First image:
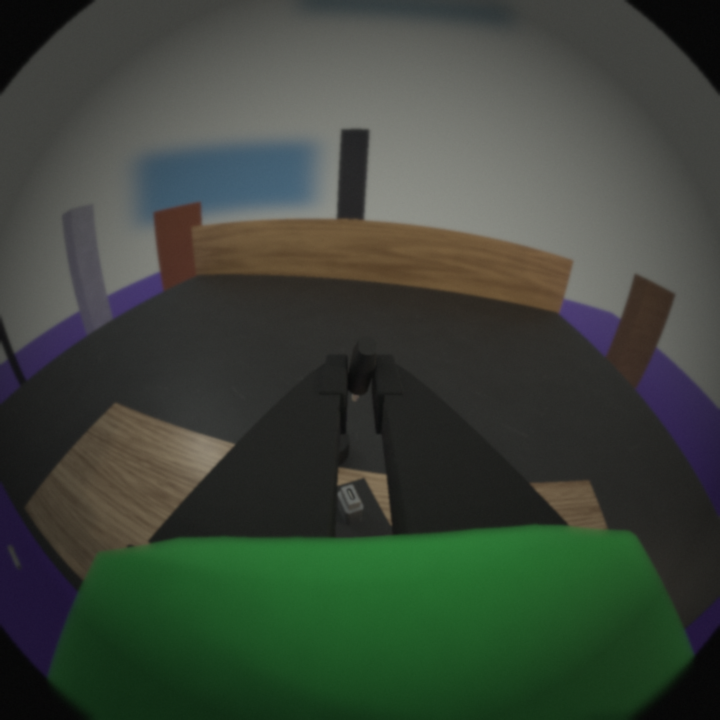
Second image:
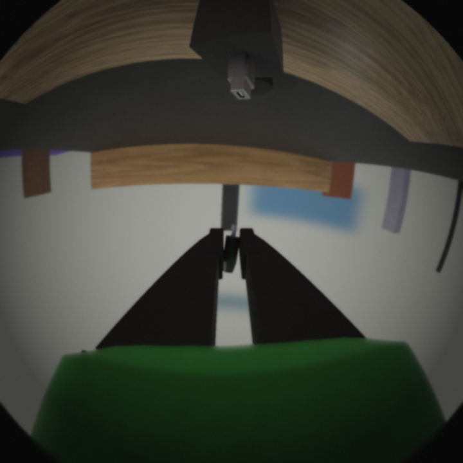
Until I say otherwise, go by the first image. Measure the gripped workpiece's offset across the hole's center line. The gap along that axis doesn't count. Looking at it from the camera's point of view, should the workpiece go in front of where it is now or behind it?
front
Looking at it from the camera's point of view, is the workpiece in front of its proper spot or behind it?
behind
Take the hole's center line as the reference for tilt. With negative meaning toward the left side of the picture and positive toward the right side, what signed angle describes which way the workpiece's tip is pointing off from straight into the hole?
-7°
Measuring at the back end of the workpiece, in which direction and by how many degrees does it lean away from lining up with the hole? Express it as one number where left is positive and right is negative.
-7°
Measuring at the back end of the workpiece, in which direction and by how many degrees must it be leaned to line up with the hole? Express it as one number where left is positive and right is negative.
+7°
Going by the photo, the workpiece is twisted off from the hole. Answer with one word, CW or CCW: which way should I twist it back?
CCW
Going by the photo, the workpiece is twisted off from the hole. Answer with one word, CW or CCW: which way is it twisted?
CW
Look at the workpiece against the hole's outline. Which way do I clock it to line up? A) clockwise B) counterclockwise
B
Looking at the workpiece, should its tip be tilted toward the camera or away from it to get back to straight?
toward
